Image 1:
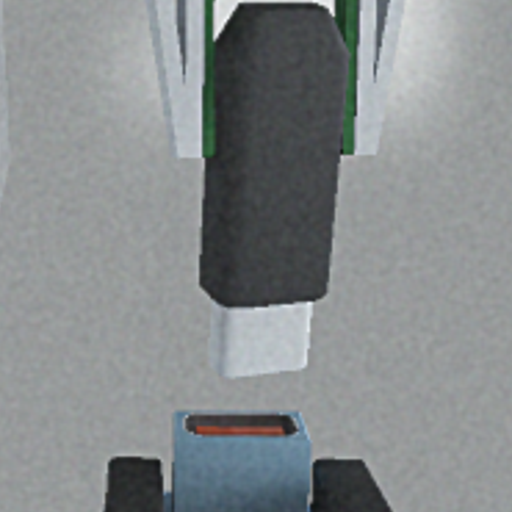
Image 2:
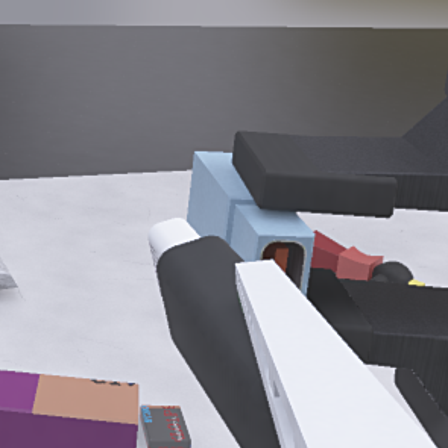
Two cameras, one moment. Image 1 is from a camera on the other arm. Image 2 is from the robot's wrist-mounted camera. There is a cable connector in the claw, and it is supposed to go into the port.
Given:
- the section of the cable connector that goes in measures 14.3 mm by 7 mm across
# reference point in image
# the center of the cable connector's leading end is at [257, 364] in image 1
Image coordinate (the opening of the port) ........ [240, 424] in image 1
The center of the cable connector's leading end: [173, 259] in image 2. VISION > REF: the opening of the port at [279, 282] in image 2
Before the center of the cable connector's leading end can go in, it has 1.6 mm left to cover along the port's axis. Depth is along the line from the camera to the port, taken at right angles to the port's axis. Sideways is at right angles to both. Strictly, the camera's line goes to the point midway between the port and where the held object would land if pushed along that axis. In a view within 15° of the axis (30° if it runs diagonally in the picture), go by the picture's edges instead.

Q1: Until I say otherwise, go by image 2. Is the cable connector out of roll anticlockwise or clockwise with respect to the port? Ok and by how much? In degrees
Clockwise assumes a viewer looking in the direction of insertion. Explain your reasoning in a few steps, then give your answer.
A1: Across its tip, its midline runs from [153, 265] to [194, 253]
Matched to the port, that would run from [153, 259] to [194, 259]
So it's rolled about 17° anticlockwise
So: 17° anticlockwise

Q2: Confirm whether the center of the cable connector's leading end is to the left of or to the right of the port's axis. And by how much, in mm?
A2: 13.0 mm left

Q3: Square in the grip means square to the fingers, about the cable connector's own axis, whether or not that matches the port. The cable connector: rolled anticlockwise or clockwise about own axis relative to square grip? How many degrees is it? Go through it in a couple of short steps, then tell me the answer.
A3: Across its tip, its midline runs from [153, 265] to [194, 253]
Square in the fingers, that would run from [153, 263] to [194, 255]
So it's rolled about 7° anticlockwise
So: 7° anticlockwise

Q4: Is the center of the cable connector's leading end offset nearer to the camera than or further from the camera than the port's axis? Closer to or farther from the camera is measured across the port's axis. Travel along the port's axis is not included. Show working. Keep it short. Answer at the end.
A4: Image 2: tip at [173, 259], port at [279, 282]
Image 1: tip at [257, 364], port at [240, 424]
Let g be the gap along the axis, d the offset away from image 2's camera, and s the offset to the right in image 2
s ≈ -13.0 mm
In image 2 it looks -12.3 mm out along the axis: 0.53 g + 0.85 d + 0.07 s = -12.3
In image 1 it looks 9.0 mm out along the axis: 0.92 g - 0.26 d - 0.29 s = 9.0
Solving: g = 1.6 mm, d = -14.4 mm
So: nearer

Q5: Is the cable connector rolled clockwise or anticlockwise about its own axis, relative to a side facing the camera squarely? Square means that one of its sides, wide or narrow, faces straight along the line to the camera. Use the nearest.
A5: clockwise

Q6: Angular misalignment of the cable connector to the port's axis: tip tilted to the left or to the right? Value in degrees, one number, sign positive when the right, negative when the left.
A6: -6

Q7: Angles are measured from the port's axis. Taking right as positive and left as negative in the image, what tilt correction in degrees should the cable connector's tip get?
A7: 6°

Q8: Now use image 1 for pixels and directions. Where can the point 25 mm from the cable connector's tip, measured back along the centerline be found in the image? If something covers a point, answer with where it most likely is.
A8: [268, 205]

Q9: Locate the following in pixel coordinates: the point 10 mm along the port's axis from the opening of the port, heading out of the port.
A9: [242, 353]

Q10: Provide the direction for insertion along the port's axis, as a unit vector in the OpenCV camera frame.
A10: [-0.01, 0.97, 0.24]

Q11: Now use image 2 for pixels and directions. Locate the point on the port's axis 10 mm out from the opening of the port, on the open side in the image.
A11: [300, 310]

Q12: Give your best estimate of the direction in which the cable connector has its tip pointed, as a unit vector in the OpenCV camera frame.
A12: [-0.21, -0.21, 0.95]

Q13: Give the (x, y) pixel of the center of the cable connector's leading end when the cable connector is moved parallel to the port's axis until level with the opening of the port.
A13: [171, 255]

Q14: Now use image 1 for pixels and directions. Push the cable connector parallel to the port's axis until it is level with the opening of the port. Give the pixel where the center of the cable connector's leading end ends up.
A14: [257, 374]
